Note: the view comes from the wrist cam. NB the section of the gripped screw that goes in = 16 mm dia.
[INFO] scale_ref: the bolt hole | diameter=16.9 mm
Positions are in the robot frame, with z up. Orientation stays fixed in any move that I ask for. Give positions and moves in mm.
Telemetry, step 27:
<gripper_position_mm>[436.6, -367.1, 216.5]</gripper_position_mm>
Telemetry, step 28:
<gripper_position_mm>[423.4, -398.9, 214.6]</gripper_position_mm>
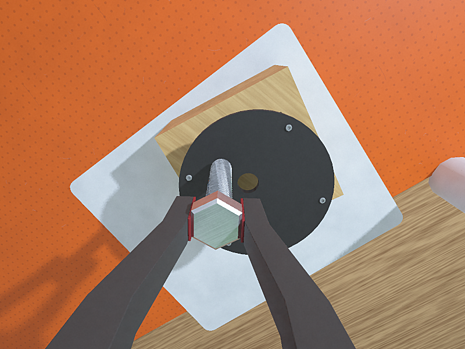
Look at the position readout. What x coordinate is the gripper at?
423.4
